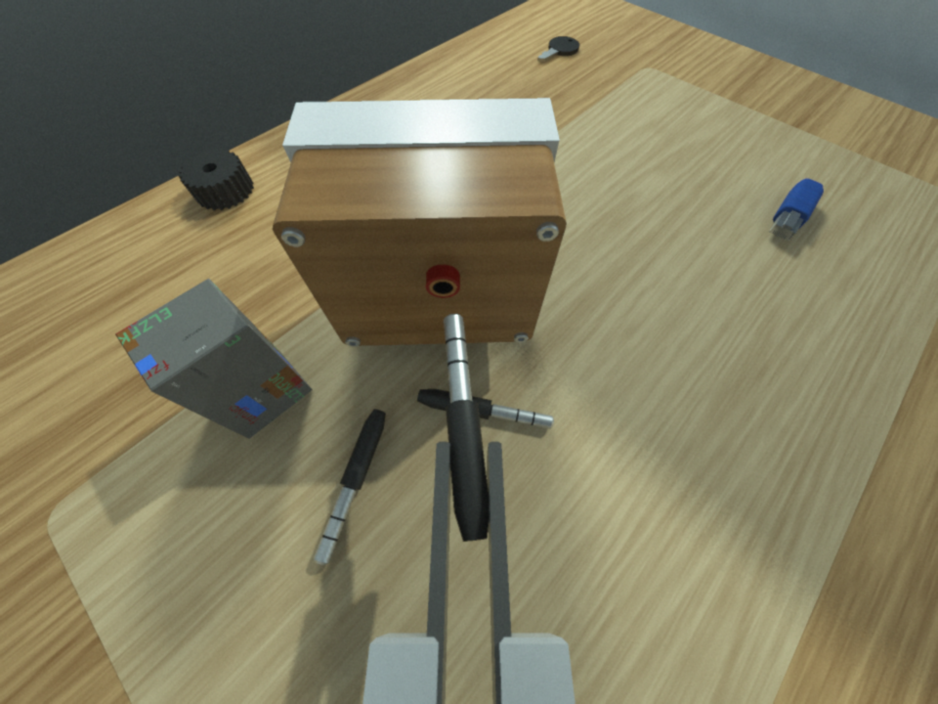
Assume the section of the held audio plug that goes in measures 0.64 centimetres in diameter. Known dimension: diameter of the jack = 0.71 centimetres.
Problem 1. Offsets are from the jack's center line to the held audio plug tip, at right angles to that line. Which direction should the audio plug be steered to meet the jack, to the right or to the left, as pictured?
It should be steered to the left.
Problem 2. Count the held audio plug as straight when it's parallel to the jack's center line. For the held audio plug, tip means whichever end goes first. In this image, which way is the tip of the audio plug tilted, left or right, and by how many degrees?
Left, 4 degrees
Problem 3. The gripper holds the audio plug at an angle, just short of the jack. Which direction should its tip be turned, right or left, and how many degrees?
Right, 4 degrees
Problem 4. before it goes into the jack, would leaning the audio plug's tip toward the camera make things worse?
yes
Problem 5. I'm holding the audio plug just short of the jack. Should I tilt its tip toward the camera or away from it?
Away from the camera.
